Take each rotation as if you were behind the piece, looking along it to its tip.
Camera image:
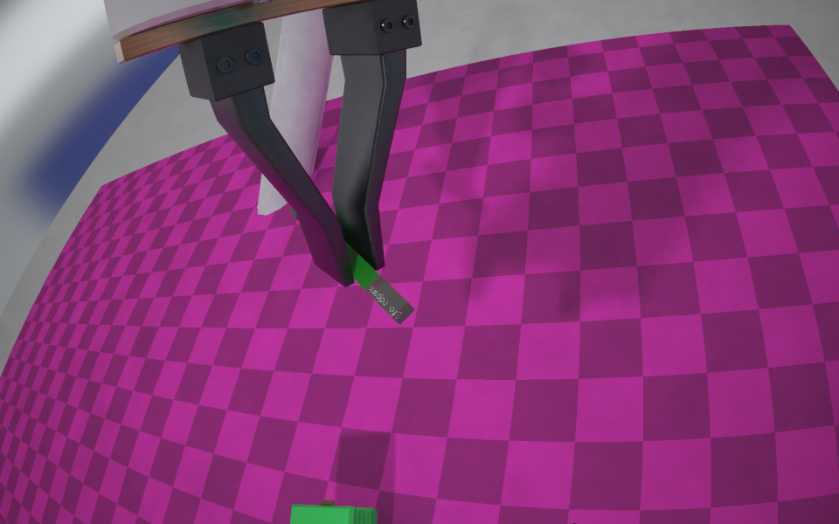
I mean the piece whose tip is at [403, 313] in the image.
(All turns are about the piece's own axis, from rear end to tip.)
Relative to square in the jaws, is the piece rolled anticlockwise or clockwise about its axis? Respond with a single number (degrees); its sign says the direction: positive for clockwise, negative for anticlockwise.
28
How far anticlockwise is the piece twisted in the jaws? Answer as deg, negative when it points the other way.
-28
